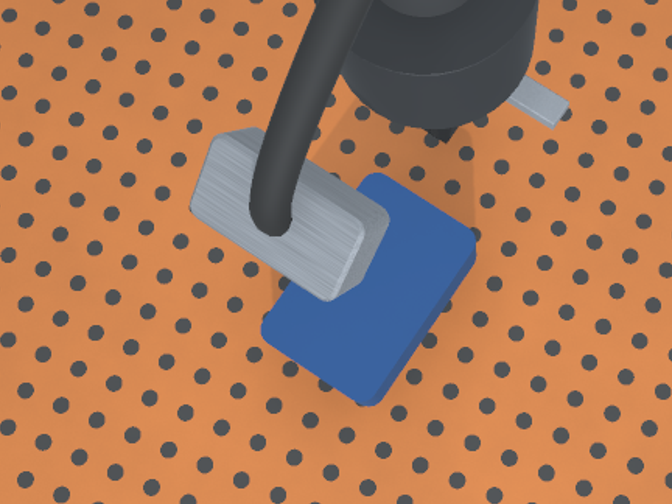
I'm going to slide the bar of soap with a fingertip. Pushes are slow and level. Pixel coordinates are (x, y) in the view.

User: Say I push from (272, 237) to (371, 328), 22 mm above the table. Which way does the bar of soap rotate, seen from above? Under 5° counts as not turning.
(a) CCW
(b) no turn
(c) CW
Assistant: a
